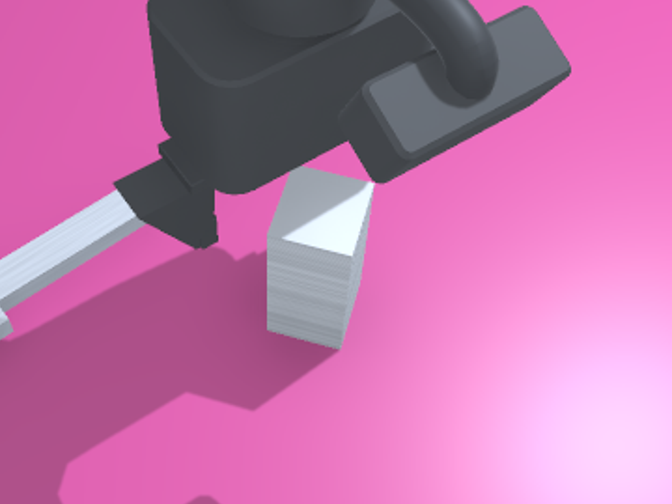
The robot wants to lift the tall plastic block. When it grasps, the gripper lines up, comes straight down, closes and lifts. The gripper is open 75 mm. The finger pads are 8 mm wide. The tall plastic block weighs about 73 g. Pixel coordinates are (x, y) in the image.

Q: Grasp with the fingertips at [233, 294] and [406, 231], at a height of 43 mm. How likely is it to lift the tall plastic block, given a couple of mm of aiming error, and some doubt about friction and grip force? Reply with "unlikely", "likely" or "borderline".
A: borderline
